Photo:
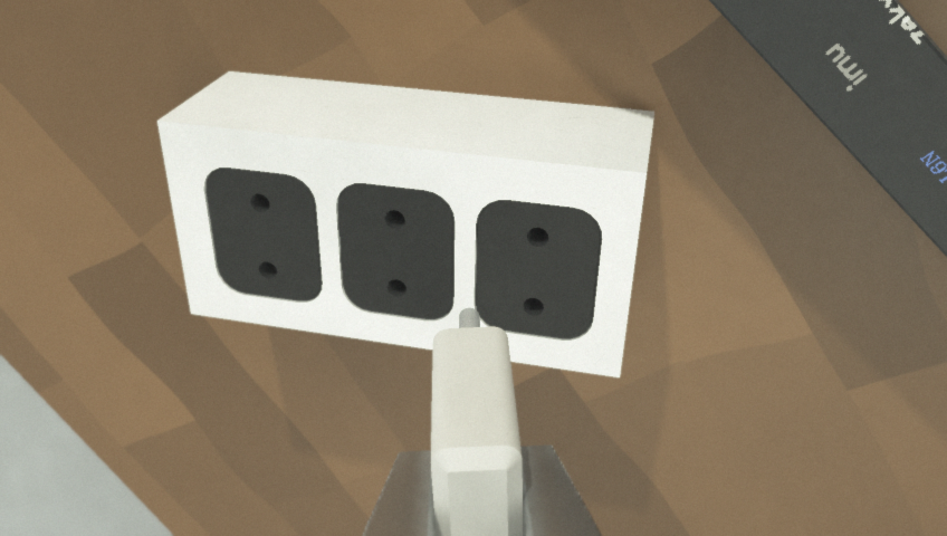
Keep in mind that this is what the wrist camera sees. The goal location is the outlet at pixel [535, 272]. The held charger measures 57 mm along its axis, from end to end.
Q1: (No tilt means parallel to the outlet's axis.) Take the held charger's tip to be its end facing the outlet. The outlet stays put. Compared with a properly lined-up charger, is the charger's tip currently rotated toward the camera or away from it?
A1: The tip is rotated 5° away from the camera.
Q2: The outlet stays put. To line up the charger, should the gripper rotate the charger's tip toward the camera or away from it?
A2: Rotate the tip 5° toward the camera.
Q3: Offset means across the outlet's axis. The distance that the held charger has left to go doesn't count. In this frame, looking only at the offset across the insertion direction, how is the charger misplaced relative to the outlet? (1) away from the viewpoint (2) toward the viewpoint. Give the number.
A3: 1
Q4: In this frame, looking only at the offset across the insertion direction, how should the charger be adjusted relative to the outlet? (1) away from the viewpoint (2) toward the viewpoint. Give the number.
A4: 2
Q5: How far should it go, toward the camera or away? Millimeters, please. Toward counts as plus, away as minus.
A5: +9.2 mm
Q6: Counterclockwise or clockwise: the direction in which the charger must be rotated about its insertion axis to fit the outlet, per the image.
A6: clockwise
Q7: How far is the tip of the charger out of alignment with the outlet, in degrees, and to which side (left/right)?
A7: 13 degrees, left
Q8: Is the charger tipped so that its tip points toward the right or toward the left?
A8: Its tip points toward the left.
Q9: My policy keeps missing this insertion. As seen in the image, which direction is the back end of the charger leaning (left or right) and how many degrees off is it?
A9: Right, 13 degrees
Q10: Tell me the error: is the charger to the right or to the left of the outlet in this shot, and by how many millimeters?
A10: To the left, 7.8 millimeters
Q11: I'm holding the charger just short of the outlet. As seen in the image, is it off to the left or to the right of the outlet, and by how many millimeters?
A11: To the left, 7.8 mm
